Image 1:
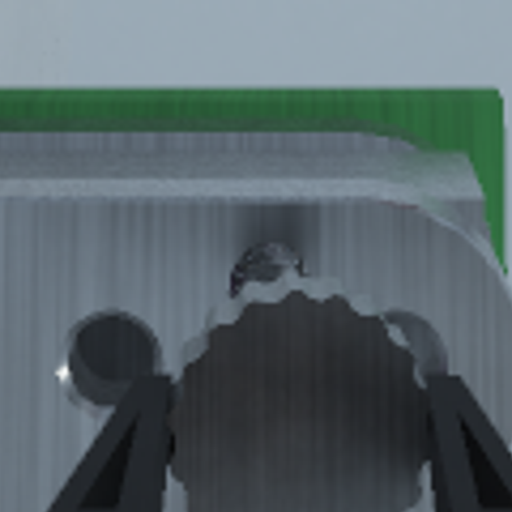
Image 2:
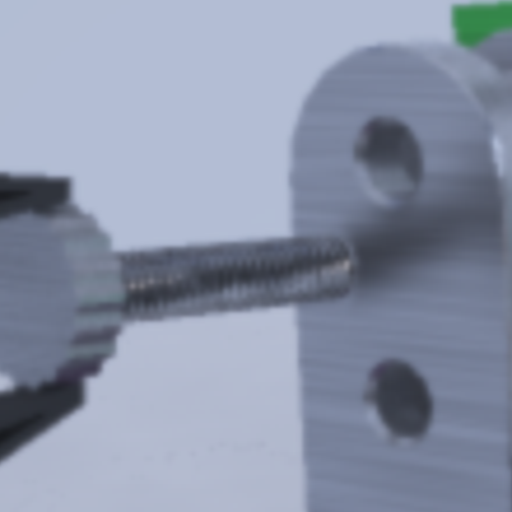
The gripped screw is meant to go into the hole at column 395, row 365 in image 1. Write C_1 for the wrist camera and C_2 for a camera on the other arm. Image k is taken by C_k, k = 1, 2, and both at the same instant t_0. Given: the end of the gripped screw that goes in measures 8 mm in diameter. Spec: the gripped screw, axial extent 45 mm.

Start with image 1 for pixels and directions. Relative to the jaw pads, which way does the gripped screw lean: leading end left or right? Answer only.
Left
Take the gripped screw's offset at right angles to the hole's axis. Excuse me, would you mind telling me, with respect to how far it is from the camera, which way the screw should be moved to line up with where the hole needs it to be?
Farther from the camera
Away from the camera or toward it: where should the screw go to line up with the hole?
Away from it
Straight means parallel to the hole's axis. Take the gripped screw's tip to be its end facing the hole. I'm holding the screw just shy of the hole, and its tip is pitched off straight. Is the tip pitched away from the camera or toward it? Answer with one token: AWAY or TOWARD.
AWAY
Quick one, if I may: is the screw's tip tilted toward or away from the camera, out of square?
Away
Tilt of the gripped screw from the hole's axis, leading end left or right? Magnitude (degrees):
4° left
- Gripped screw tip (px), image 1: [268, 284]
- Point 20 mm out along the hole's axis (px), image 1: [409, 453]
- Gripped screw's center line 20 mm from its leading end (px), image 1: [280, 340]
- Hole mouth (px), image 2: [387, 161]
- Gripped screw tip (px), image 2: [335, 266]
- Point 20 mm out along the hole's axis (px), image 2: [267, 182]
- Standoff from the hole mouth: 1.0 mm
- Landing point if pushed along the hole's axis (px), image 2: [340, 265]
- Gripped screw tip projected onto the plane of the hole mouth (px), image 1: [268, 281]
